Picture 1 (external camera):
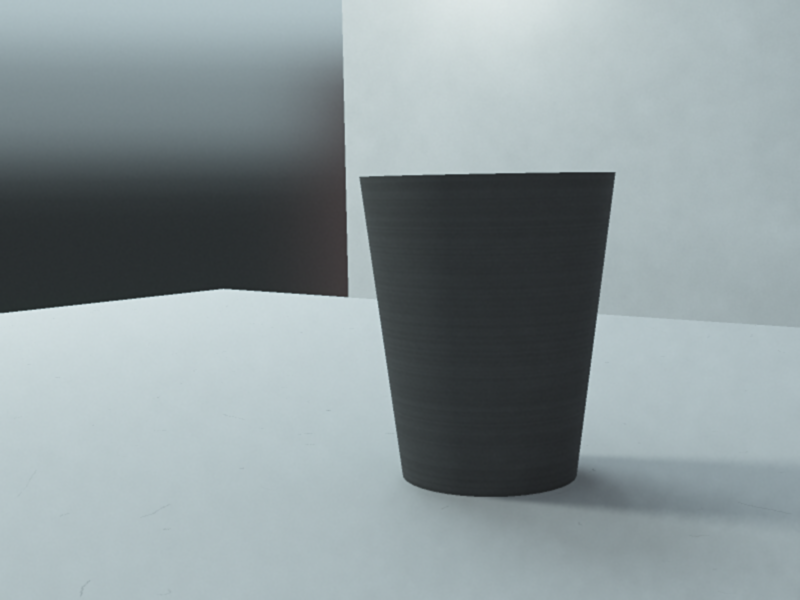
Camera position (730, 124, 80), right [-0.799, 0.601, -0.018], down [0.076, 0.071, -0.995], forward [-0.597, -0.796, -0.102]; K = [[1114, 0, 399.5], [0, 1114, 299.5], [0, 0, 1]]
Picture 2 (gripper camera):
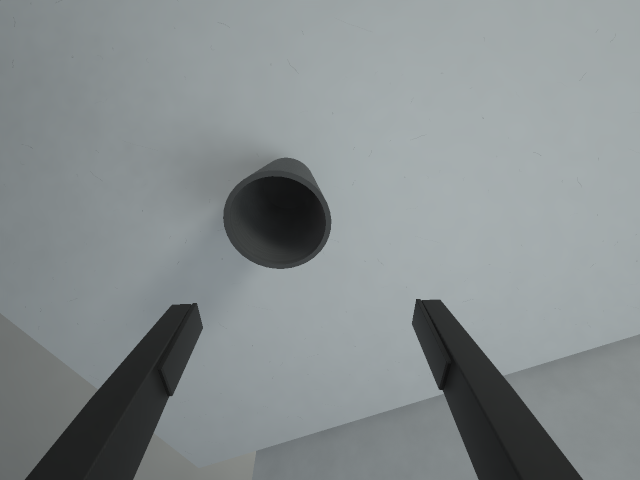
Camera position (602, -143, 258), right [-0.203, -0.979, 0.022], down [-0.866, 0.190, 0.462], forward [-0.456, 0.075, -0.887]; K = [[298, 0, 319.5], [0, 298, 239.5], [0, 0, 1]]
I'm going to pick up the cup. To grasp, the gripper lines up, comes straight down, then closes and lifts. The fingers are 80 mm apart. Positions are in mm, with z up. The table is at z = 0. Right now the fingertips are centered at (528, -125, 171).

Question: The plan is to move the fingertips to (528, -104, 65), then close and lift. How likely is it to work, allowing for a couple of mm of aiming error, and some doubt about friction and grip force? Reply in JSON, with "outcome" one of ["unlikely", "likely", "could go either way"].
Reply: {"outcome": "likely"}

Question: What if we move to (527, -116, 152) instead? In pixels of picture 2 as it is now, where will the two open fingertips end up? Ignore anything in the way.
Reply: (195, 290) and (379, 287)

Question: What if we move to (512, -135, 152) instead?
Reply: (249, 309) and (426, 305)

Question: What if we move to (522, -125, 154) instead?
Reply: (218, 298) and (402, 295)

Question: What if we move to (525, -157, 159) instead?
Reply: (289, 287) and (484, 283)
